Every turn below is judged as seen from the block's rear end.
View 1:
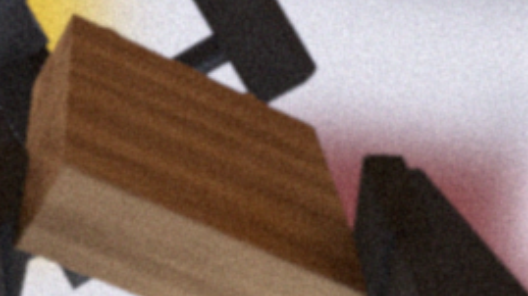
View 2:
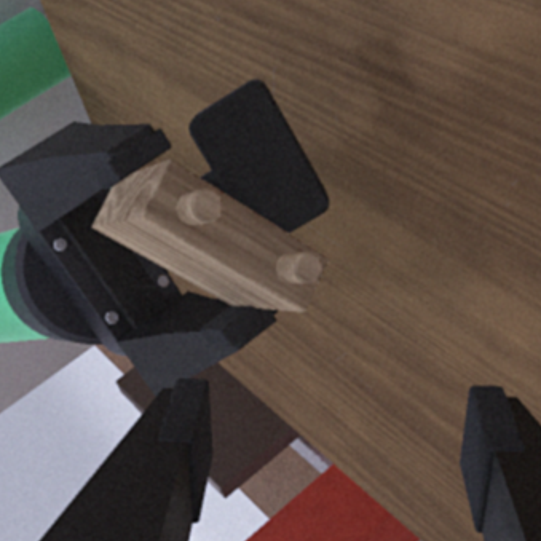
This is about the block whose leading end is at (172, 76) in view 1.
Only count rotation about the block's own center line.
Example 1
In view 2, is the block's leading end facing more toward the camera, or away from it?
Toward
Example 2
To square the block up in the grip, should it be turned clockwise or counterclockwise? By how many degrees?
28.1° counterclockwise
